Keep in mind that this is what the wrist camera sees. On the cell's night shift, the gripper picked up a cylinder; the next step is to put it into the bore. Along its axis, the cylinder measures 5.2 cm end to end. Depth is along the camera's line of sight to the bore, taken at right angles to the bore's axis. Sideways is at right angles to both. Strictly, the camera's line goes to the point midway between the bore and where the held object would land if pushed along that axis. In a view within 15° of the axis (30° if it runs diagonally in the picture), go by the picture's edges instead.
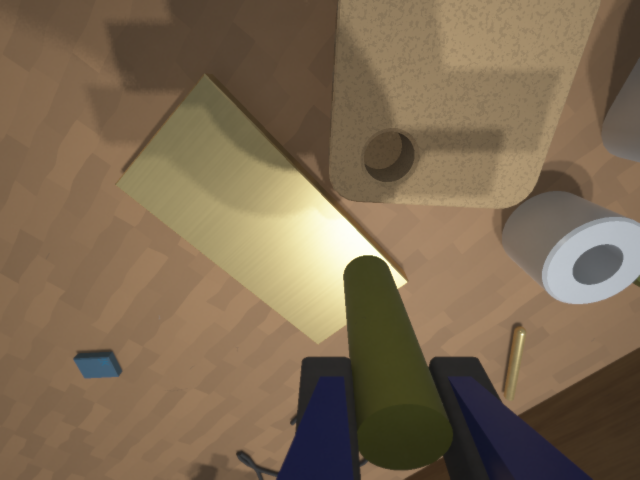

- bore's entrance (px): (389, 158)
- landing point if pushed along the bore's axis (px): (362, 257)
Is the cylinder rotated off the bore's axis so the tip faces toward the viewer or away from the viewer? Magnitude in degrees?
4° away
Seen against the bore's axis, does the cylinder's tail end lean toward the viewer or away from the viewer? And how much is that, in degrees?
4° toward
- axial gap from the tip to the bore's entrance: 12 mm
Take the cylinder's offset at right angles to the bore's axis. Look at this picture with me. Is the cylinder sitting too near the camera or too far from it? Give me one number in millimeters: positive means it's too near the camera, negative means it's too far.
-30 mm
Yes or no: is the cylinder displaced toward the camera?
No
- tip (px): (366, 276)
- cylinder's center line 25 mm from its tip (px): (378, 328)
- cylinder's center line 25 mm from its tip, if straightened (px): (379, 334)
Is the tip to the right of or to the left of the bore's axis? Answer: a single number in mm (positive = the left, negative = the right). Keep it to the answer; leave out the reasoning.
20
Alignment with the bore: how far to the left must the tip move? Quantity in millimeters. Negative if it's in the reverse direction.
-20
